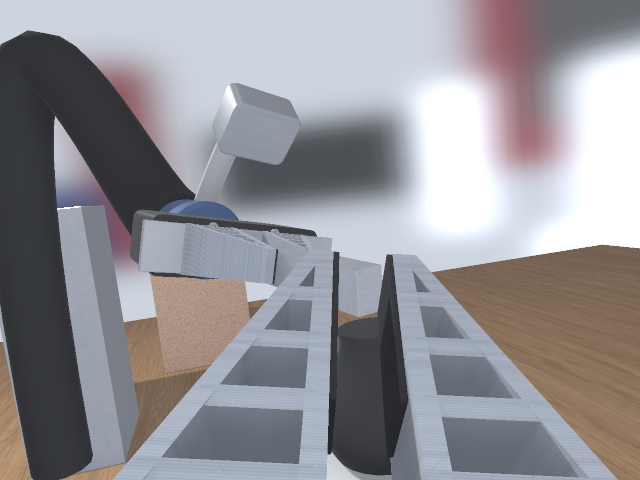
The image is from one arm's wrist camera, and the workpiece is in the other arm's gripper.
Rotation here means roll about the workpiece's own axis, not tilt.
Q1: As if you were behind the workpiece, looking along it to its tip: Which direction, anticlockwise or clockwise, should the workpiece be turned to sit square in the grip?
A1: anticlockwise

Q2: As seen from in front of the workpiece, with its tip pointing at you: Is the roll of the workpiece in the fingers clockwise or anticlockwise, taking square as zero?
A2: anticlockwise

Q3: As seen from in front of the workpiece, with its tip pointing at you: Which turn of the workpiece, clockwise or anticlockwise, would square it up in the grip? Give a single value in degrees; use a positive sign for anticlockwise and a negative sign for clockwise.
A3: -13

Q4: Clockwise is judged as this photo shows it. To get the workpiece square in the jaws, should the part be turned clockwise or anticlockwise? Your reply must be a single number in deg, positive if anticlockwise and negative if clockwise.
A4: -13
